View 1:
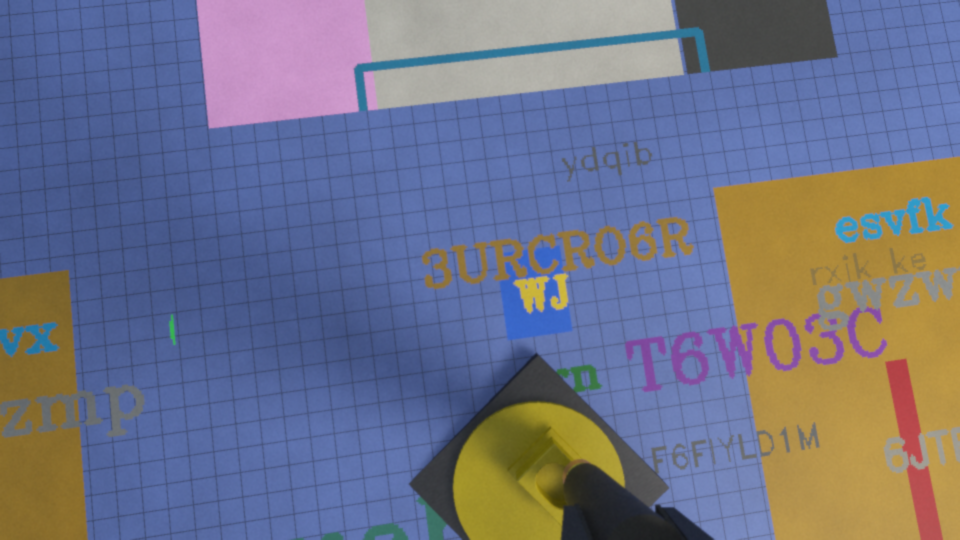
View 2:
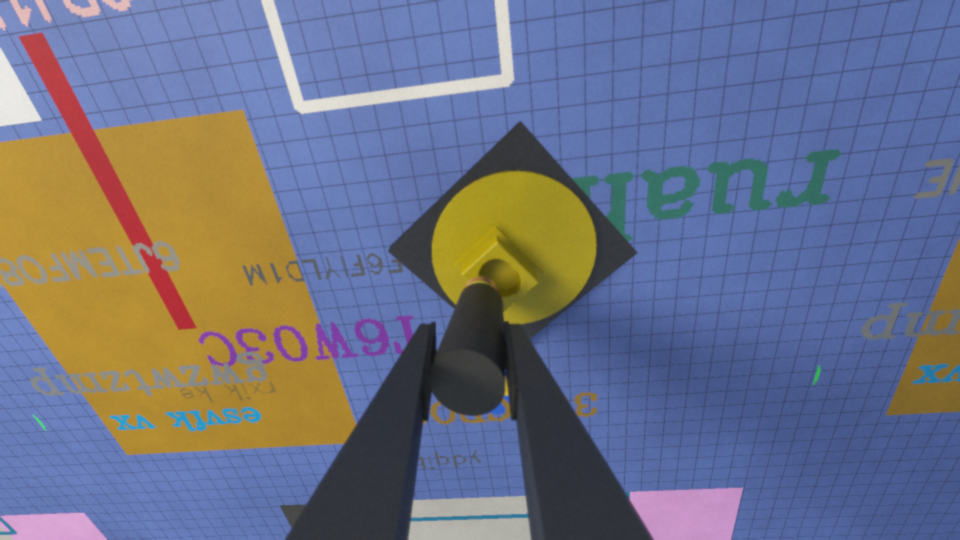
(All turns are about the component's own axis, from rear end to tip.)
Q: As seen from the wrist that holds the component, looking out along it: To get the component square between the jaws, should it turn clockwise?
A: yes
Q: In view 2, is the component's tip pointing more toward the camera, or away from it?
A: away
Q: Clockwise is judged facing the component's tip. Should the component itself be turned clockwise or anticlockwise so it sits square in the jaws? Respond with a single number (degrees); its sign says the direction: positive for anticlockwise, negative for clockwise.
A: 15
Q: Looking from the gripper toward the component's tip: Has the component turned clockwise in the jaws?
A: no
